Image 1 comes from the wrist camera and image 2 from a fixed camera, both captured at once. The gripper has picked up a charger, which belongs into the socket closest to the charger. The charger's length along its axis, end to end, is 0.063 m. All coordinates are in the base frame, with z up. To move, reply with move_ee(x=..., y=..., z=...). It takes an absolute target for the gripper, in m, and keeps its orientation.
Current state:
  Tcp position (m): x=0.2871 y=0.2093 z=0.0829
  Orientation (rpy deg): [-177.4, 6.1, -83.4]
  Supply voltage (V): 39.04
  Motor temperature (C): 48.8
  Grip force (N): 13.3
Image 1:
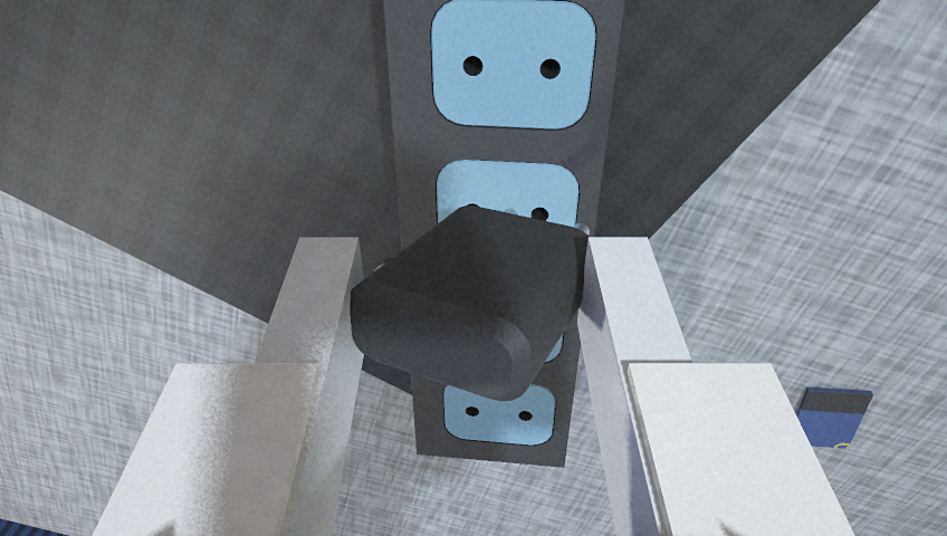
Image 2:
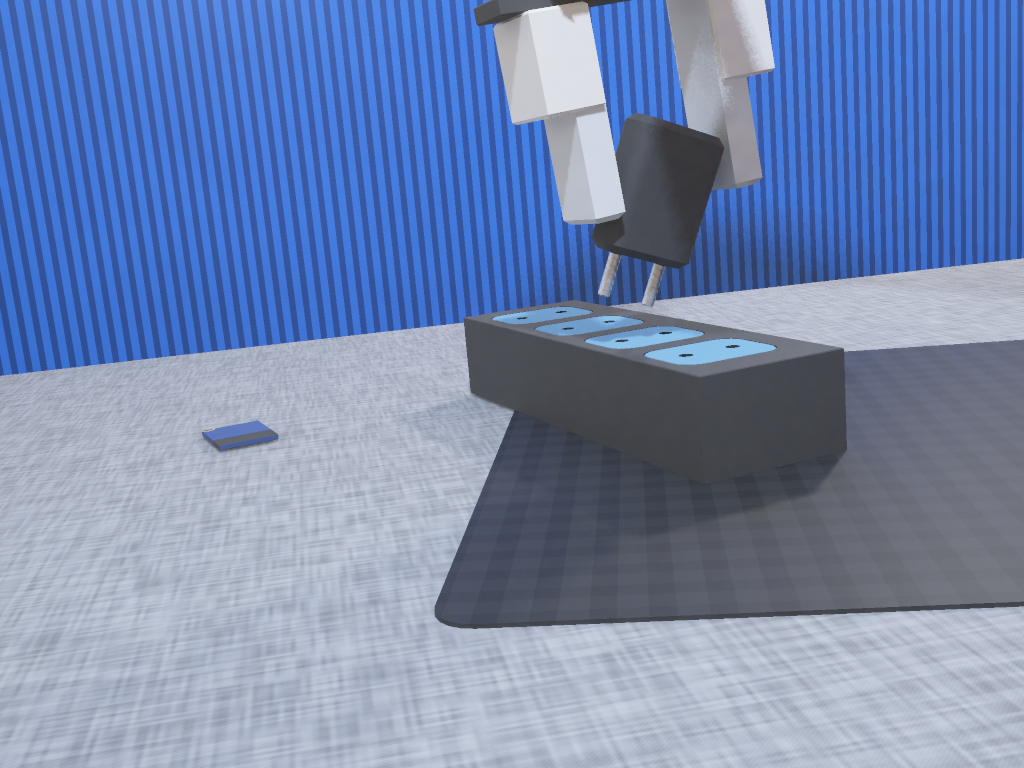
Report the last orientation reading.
[-177.4, 6.1, -83.4]
